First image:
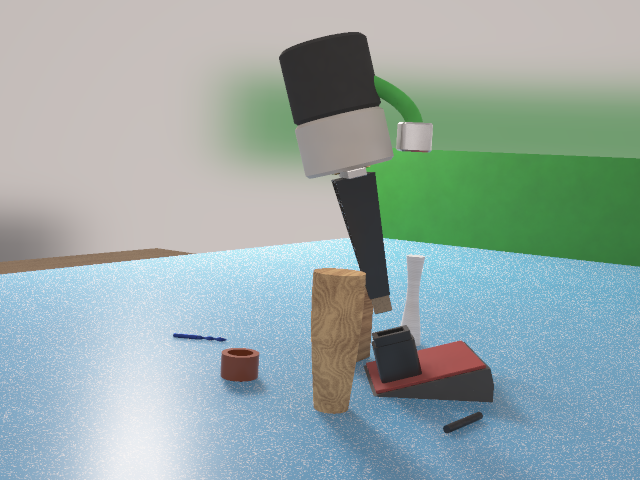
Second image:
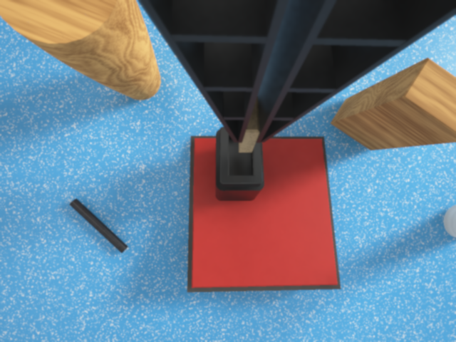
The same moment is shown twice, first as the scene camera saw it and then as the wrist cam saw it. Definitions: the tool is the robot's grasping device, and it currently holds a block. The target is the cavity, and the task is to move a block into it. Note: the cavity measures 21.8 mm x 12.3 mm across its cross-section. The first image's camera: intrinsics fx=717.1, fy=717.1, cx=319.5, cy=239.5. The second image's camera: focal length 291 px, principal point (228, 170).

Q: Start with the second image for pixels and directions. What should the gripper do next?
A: It's lined up and straight, so push it straight in.
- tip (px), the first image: (383, 312)
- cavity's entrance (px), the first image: (390, 331)
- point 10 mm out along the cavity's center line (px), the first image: (387, 320)
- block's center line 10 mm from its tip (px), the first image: (380, 300)
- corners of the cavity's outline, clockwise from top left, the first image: (377, 332), (401, 327), (404, 330), (378, 336)
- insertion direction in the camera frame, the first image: [0.23, 0.97, 0.10]
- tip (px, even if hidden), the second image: (244, 137)
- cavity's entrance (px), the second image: (240, 154)
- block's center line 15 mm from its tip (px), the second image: (248, 123)
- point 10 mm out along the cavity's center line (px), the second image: (242, 147)
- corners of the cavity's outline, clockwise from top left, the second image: (228, 134), (252, 134), (253, 174), (229, 174)
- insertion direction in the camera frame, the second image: [-0.05, 0.27, 0.96]
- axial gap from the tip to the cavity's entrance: 17.9 mm
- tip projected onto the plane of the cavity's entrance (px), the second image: (241, 150)
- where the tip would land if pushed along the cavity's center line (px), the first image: (388, 332)
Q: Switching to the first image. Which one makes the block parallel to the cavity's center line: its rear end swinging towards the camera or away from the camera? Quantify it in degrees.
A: 0 degrees
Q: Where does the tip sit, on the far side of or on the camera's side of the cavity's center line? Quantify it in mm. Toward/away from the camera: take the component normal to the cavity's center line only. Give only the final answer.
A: far side, 0.1 mm
